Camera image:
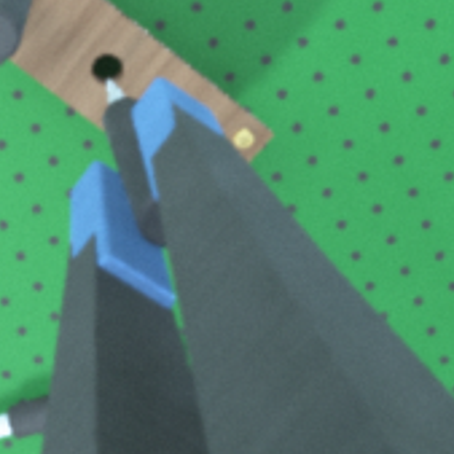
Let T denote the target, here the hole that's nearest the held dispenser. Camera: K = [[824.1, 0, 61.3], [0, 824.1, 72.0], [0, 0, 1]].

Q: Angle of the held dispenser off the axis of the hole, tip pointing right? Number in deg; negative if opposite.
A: -4
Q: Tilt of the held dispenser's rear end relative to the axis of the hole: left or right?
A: right
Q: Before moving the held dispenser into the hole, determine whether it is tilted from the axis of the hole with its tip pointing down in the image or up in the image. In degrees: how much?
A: up, 1°
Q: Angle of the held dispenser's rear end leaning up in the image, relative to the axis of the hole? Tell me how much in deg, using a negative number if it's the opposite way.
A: -1
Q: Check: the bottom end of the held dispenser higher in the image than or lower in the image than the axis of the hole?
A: lower
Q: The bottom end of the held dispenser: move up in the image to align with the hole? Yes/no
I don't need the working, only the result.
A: yes
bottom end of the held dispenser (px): (109, 82)
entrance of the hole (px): (107, 69)
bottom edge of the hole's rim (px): (107, 85)
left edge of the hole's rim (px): (91, 69)
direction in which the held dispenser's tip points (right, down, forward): [-0.06, -0.26, 0.96]
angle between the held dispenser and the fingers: 4°
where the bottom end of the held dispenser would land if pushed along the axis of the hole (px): (109, 79)
